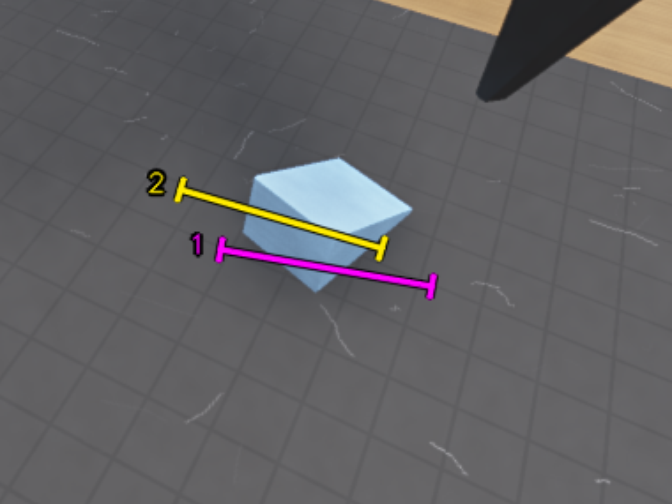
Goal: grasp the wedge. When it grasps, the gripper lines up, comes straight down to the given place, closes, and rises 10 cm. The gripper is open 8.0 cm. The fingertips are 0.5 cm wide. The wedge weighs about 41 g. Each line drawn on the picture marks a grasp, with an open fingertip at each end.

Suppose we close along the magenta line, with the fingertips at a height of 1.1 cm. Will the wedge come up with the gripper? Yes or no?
No
